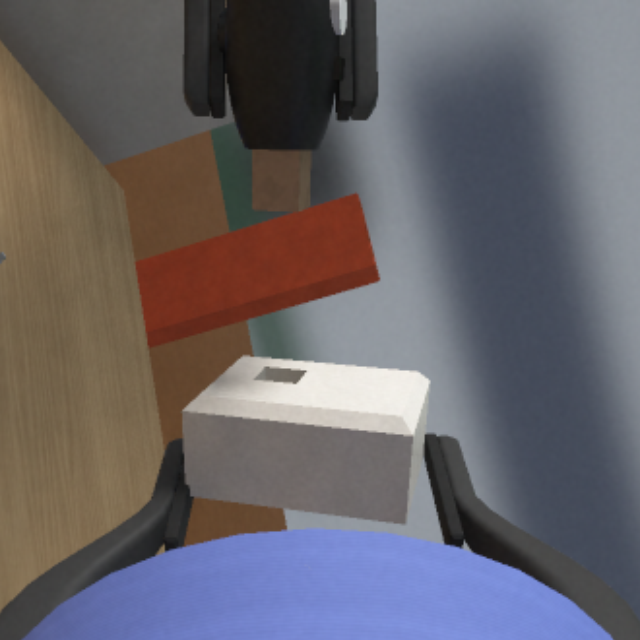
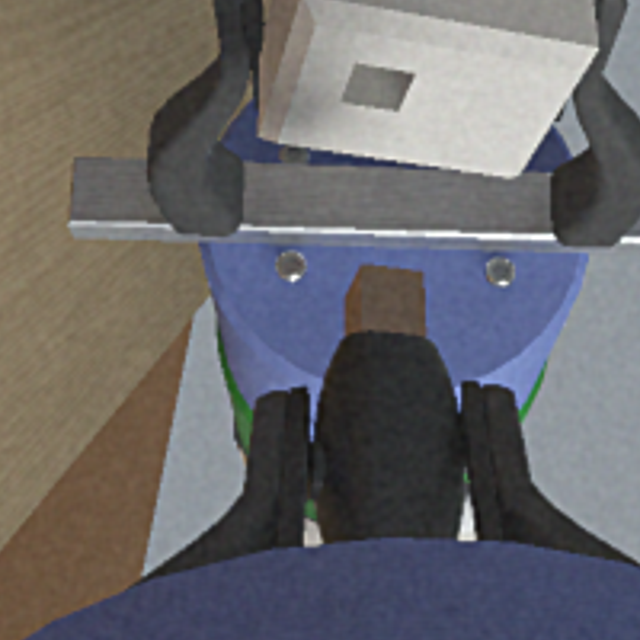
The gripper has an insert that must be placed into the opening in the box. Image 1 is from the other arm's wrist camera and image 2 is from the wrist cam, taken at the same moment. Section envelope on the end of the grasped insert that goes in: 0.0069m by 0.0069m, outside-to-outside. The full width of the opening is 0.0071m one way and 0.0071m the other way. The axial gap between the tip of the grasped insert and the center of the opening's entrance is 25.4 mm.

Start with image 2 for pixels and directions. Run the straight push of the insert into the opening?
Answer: Yes. It's lined up and straight, so guide it straight in.
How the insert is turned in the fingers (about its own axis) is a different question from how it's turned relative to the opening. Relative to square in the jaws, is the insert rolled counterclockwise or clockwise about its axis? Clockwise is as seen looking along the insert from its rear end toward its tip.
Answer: clockwise
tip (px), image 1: (281, 208)
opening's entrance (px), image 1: (280, 374)
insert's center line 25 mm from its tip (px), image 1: (282, 12)
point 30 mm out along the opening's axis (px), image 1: (282, 175)
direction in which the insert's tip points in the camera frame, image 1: [-0.02, 0.91, 0.41]
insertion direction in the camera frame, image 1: [-0.02, 0.91, 0.42]
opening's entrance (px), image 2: (377, 88)
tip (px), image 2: (383, 282)
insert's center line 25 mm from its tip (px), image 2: (389, 503)
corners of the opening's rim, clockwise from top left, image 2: (354, 62), (416, 73), (398, 111), (339, 102)
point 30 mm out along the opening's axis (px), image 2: (384, 320)
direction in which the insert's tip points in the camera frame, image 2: [-0.03, -0.92, 0.39]
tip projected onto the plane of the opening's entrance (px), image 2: (377, 88)
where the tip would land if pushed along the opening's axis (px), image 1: (280, 375)
